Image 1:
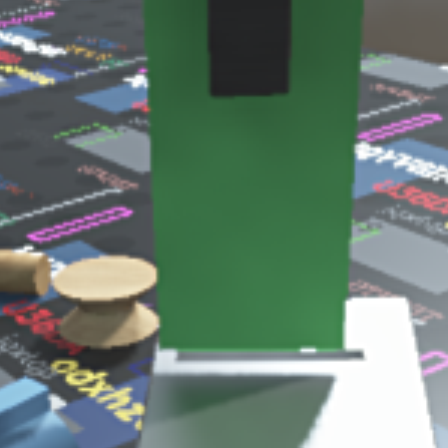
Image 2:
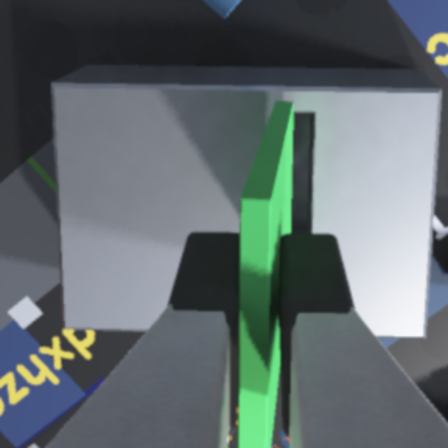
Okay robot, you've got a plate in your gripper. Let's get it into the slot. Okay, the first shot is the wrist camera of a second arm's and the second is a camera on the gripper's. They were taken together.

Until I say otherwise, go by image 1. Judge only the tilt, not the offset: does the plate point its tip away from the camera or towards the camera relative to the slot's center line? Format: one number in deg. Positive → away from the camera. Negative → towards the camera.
2
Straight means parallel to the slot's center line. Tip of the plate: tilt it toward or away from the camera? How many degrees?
Toward, 2°
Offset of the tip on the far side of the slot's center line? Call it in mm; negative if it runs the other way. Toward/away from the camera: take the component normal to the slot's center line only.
-4
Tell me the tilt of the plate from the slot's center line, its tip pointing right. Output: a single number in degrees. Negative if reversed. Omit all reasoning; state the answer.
0
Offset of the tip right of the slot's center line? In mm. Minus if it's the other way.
-4
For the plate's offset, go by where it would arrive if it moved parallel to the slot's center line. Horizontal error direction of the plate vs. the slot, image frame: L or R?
L
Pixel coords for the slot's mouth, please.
(269, 355)
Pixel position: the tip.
(251, 346)
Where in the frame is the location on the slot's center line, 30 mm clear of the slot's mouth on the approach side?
(271, 226)
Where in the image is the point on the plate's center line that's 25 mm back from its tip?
(251, 239)
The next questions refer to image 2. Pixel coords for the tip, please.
(282, 190)
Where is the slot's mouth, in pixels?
(300, 203)
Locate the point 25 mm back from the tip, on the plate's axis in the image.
(277, 222)
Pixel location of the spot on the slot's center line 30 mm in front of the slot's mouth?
(302, 243)
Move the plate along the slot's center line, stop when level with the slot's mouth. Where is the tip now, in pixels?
(282, 186)
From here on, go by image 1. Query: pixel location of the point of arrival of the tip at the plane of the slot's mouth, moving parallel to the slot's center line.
(251, 364)
